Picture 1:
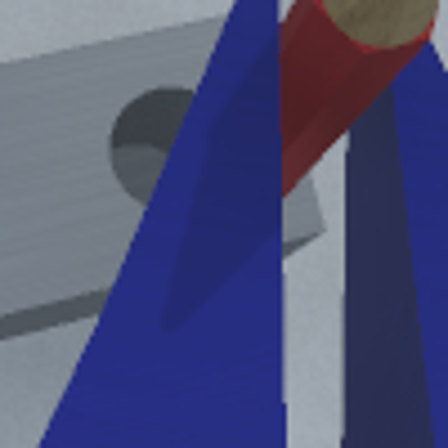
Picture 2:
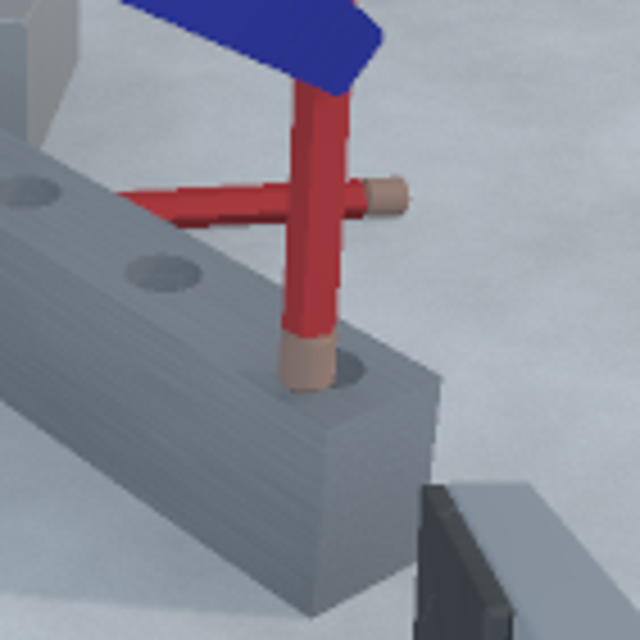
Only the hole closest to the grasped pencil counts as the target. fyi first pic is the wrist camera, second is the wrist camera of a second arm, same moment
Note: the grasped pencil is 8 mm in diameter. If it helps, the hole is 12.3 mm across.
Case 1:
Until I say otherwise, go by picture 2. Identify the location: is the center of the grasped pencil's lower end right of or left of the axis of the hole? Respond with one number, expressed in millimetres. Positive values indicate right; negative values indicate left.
-2.2

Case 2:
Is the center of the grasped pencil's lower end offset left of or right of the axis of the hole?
left

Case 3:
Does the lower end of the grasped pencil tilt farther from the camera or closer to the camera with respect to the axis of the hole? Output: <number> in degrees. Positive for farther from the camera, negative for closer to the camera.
-2.2

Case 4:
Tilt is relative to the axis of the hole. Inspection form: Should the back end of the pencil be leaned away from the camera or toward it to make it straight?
The back end should be leaned 2.2° toward the camera.

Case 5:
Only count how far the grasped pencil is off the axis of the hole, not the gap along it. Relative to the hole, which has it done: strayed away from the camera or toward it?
toward

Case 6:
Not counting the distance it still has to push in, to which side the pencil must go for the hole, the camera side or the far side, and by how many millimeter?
To the far side, 6.9 mm.

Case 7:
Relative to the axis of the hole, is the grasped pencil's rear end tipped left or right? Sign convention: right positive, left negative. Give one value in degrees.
-0.9
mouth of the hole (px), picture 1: (172,149)
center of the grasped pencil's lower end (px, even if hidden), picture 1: (222,204)
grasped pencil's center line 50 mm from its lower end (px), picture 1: (309,85)
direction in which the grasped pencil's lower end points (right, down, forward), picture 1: [-0.17, 0.30, 0.94]
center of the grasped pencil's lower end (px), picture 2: (306,383)
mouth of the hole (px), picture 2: (322,366)
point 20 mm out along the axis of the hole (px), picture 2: (332,243)
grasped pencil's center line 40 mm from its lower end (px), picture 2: (320,118)
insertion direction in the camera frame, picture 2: [-0.01, 0.90, 0.43]
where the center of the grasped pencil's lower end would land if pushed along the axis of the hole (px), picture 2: (305,390)
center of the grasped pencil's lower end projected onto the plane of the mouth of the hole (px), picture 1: (220,206)
